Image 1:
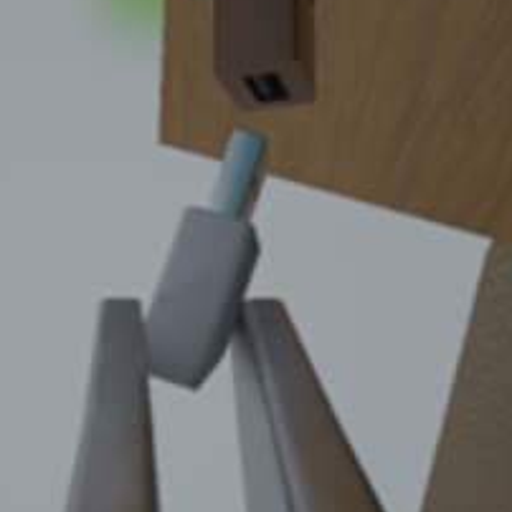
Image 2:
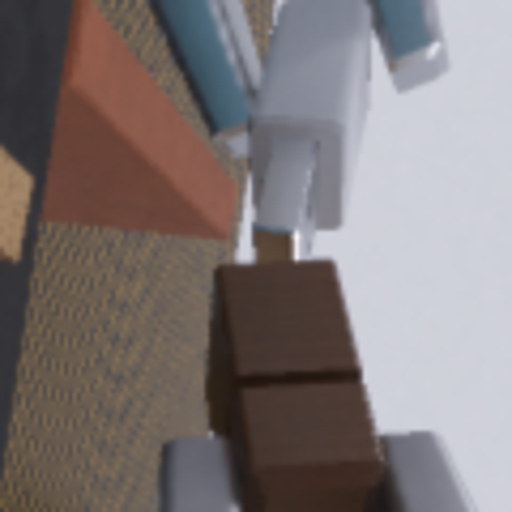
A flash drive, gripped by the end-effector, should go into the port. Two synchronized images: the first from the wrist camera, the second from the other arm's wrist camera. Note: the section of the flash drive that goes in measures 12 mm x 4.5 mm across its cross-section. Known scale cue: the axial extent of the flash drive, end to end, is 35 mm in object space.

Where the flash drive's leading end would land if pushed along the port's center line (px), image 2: [288, 330]
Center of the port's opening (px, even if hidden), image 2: [266, 332]
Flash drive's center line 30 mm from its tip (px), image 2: [325, 57]
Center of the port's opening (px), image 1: [267, 88]
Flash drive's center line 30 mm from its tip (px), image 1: [183, 347]
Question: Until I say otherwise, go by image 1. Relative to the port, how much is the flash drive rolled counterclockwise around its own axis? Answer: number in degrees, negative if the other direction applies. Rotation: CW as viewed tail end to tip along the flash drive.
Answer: -7
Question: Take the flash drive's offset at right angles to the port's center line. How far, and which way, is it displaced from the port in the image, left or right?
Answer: 2.0 mm left
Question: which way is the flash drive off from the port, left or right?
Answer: left
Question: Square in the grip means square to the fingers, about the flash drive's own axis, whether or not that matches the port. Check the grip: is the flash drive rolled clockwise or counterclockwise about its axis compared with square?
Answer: Counterclockwise
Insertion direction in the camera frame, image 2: [0.07, 0.80, -0.59]
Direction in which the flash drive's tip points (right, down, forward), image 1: [0.33, -0.94, 0.01]
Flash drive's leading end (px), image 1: [253, 147]
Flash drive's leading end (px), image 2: [275, 270]
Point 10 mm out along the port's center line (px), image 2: [252, 258]
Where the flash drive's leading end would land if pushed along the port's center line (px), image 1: [252, 90]
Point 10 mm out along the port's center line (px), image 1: [268, 159]
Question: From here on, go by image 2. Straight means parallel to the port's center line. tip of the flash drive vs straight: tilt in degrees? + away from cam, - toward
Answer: +4°
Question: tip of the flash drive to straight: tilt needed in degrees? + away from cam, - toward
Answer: -4°
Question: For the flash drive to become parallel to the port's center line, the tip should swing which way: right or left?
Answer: Right
